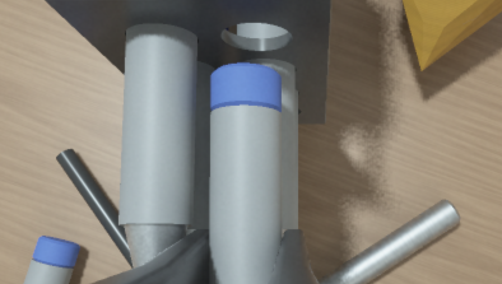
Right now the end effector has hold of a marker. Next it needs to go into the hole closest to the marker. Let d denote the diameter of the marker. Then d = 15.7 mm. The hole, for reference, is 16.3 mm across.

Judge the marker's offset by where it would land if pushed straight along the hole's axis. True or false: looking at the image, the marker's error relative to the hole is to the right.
False
